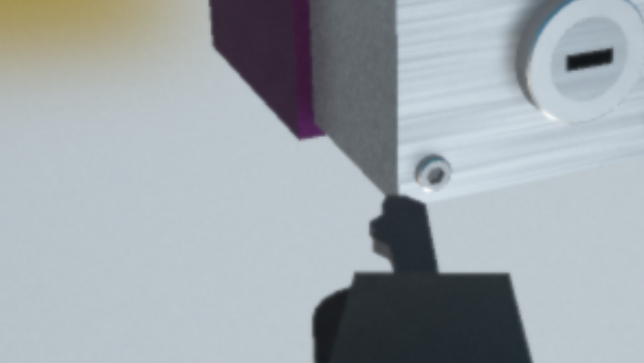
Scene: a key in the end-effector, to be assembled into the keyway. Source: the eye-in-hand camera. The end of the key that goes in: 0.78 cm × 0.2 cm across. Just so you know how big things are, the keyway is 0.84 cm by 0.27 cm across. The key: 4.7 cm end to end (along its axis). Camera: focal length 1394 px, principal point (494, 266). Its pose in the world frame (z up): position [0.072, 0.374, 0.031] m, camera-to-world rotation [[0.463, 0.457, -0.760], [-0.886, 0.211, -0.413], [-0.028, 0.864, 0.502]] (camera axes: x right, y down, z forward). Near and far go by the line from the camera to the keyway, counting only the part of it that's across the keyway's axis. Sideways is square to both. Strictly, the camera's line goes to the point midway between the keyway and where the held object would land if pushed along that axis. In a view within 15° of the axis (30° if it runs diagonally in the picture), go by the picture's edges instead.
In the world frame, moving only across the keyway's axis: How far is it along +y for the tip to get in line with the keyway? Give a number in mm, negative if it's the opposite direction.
-40

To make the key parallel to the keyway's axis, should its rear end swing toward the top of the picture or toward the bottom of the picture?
up

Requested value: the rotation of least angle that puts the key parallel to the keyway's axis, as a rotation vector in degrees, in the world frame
[0, -1, -20]

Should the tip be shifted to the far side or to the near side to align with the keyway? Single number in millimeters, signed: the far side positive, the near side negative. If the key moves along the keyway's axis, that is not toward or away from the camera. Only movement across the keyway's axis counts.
+24

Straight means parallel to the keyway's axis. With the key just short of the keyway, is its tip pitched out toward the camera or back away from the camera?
Back away from the camera

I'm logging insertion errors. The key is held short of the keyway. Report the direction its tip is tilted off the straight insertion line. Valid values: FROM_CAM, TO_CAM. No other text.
FROM_CAM

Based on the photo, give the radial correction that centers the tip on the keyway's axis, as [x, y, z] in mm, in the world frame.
[0.0, -40.5, -7.4]

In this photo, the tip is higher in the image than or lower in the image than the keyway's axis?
lower
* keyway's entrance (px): (589, 59)
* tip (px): (395, 201)
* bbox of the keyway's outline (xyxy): [565, 47, 613, 71]
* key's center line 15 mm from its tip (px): (403, 254)
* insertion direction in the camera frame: [-0.46, -0.46, 0.76]
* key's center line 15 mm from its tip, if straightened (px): (443, 251)
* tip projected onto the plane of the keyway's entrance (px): (345, 150)
